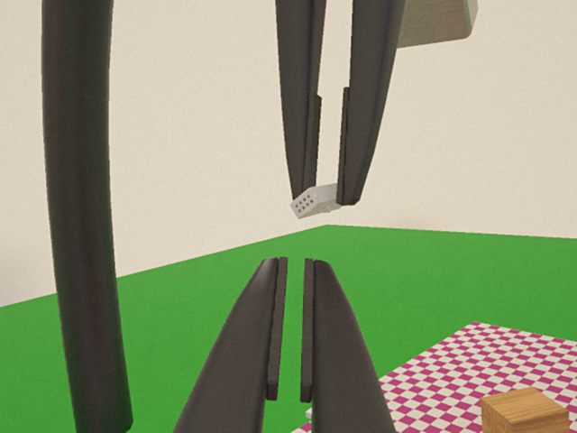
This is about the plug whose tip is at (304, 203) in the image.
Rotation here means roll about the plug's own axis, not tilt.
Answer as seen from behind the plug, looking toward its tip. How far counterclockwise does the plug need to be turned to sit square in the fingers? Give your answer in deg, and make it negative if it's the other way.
+32
